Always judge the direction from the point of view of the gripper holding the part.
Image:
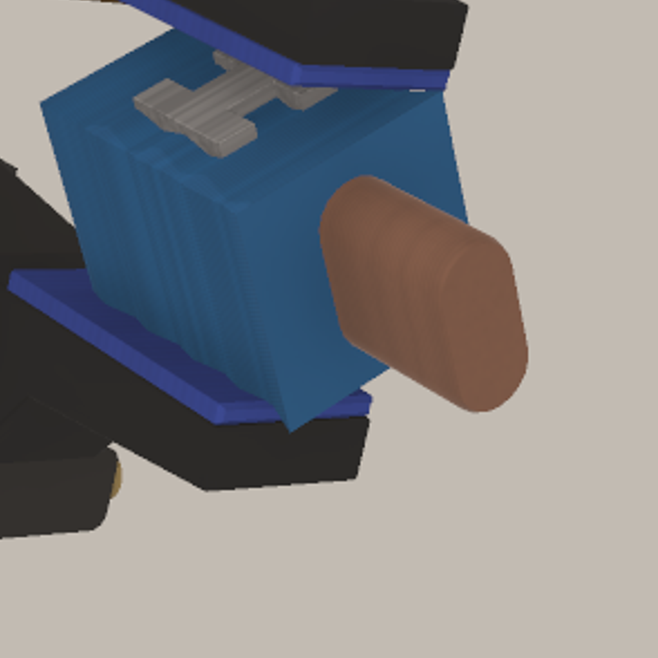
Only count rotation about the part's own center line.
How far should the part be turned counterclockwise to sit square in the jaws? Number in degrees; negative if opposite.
30

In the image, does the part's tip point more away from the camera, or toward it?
toward

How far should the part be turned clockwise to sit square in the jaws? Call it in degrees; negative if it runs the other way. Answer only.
-30
